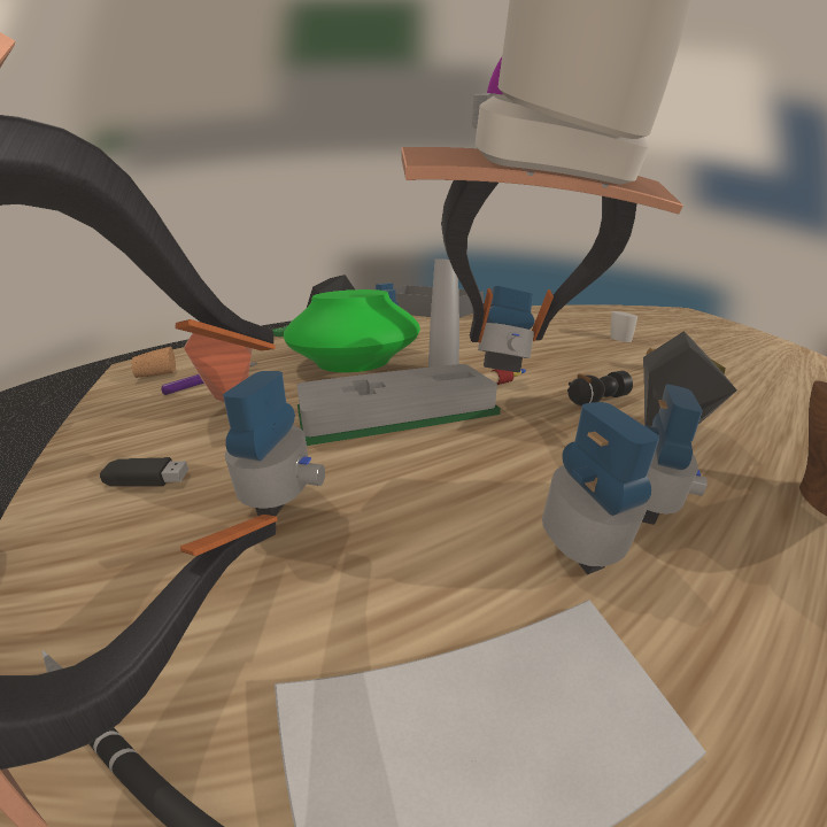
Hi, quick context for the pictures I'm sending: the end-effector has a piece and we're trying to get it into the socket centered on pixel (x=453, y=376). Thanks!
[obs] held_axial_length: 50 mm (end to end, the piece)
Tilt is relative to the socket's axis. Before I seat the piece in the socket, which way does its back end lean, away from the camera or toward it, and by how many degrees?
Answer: Away from the camera, by 17 degrees.

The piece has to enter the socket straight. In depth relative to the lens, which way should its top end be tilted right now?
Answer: Toward the lens

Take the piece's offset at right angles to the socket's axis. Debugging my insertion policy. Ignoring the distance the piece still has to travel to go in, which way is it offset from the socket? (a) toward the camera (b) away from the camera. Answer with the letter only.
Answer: b

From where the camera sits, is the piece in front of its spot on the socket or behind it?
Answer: behind

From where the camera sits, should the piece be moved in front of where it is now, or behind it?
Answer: in front

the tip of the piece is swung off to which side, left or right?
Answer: left

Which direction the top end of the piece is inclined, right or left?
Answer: It is inclined to the right.

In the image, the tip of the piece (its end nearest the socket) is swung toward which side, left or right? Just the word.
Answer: left

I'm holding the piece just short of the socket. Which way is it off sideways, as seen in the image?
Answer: Right.

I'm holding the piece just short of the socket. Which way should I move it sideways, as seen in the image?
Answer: Left.
